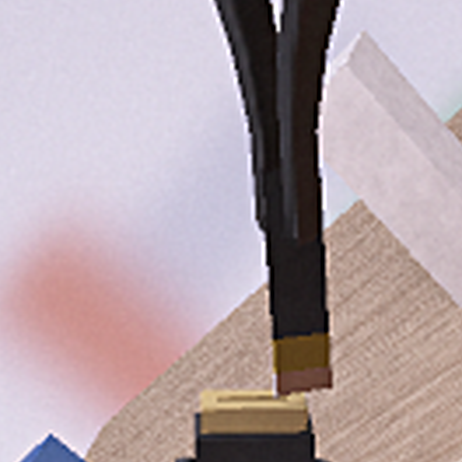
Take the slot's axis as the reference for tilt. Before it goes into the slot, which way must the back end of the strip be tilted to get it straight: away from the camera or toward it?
The back end must be tilted 19° toward the camera.
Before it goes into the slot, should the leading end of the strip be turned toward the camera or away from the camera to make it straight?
away
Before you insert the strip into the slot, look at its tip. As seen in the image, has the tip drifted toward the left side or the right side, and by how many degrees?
The right side, 6 degrees
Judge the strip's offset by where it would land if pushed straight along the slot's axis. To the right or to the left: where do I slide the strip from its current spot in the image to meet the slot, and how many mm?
To the left, 9 mm
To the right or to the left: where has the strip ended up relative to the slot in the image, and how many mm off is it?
To the right, 9 mm
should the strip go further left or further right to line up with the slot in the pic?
further left
